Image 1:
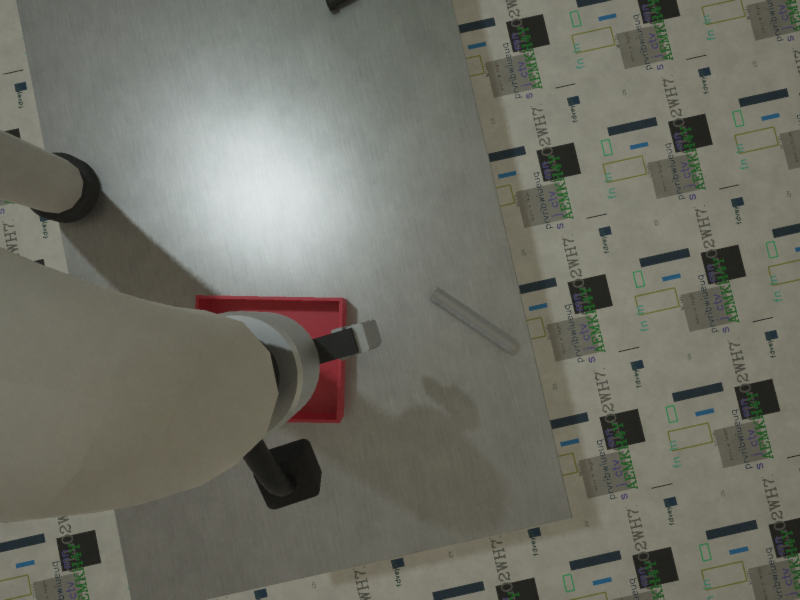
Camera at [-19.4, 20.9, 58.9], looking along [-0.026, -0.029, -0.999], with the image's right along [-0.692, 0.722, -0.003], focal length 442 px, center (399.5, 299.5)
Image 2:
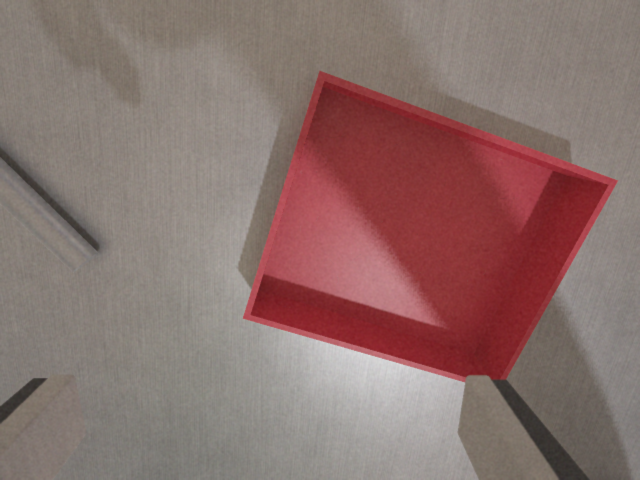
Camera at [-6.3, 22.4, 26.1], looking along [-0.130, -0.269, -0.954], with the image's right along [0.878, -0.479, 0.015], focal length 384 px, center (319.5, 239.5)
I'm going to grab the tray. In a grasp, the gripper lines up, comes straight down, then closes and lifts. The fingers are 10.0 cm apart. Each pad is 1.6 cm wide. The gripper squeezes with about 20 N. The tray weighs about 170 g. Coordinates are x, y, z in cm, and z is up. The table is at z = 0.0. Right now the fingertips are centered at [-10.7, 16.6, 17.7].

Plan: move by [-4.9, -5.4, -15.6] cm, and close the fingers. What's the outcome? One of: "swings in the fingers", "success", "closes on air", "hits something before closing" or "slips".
hits something before closing
